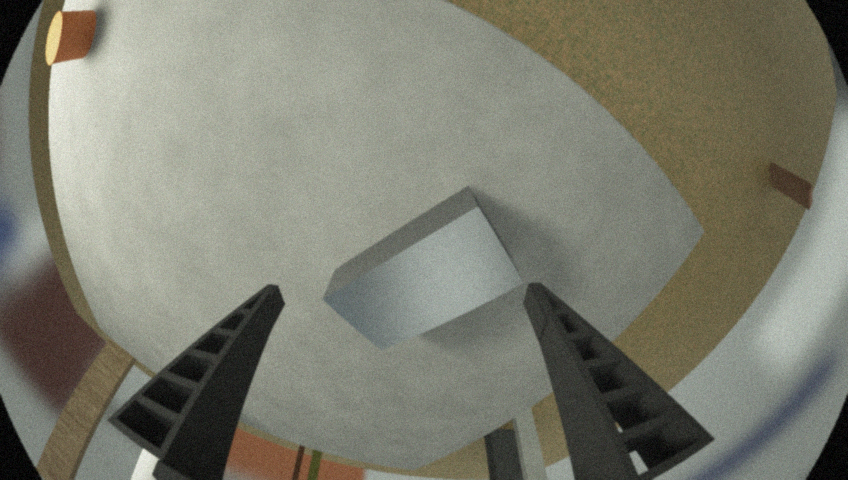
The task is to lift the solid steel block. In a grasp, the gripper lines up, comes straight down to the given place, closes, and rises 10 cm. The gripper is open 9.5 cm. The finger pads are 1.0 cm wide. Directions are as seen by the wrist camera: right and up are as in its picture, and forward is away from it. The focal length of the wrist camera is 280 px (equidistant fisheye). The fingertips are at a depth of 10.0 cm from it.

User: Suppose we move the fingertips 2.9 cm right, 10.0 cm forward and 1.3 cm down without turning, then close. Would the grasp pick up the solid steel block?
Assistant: No
